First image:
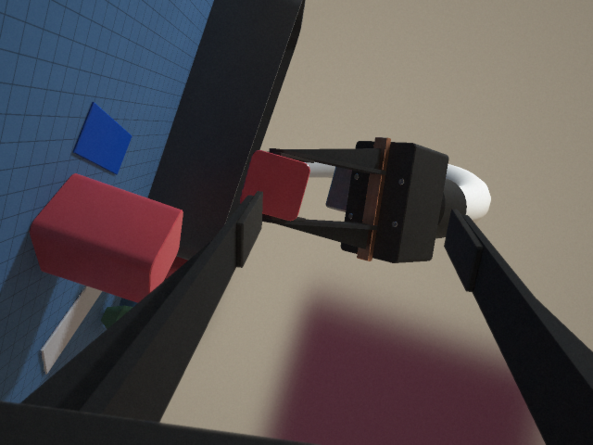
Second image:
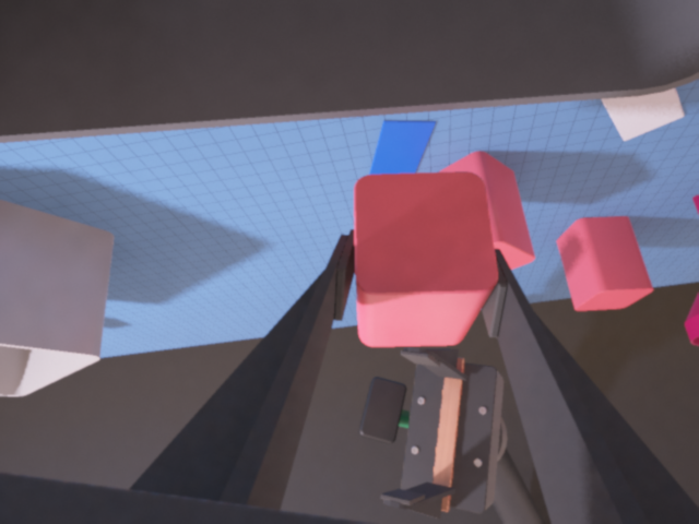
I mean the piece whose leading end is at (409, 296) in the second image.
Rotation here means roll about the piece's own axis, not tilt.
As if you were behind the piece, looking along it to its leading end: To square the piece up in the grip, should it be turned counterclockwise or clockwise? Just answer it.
clockwise
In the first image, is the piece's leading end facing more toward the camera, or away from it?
toward
